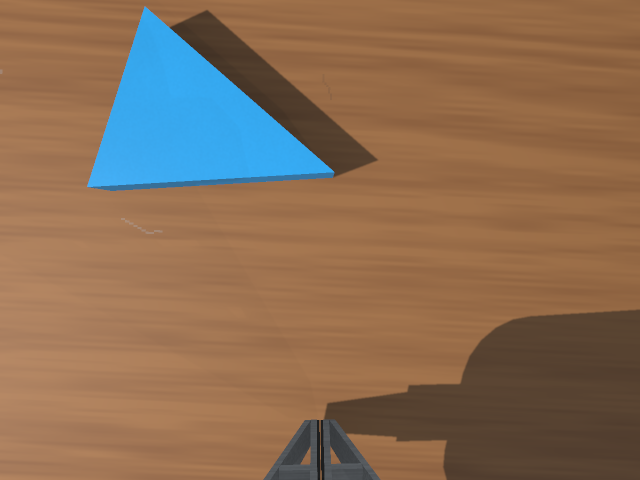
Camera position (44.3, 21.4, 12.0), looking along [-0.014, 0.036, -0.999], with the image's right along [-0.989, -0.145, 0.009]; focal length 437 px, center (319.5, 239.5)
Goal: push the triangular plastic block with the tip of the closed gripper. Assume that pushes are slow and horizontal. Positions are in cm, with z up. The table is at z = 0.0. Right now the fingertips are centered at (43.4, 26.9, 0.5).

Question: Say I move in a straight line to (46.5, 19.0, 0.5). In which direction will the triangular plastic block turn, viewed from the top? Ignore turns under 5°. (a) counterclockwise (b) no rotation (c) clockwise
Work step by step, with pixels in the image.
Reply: The push goes from (320, 432) to (245, 119).
In the image, it goes mostly up.
The center of mass is at (196, 128).
The push's line passes right of the center of mass.
Pushing up, right of the center of mass, turns it counterclockwise.
Answer: a

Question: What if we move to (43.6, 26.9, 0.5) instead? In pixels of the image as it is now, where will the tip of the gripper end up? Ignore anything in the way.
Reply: (313, 431)
